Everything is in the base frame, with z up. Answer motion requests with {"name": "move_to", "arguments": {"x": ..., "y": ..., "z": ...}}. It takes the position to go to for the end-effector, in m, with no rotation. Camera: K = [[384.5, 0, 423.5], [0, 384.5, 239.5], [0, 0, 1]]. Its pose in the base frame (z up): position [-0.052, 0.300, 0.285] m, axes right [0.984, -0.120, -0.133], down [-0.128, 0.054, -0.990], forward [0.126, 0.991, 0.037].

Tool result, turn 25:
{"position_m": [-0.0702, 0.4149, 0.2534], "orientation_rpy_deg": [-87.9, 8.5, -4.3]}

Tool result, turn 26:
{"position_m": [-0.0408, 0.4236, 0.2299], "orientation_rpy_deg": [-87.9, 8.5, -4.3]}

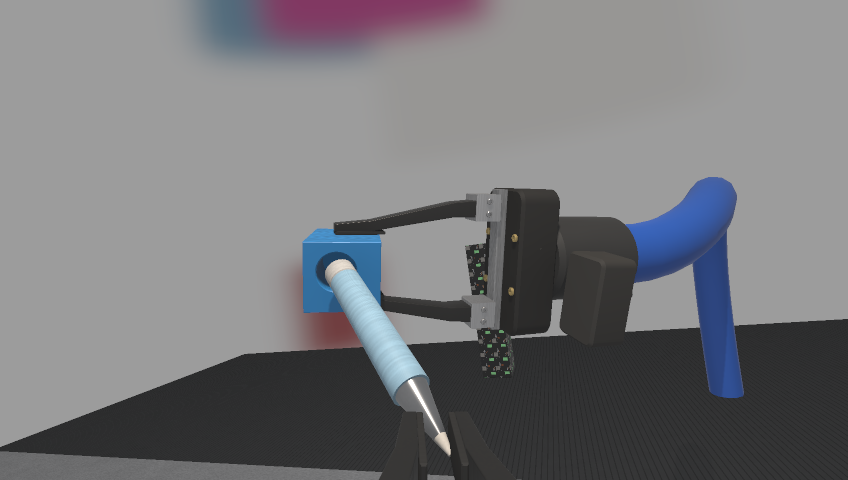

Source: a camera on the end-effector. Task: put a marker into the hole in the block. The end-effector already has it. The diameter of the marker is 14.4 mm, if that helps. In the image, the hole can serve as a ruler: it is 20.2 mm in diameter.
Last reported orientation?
[-87.9, 8.5, -4.3]
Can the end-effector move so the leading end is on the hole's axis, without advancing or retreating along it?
{"name": "move_to", "arguments": {"x": -0.0423, "y": 0.4239, "z": 0.2285}}
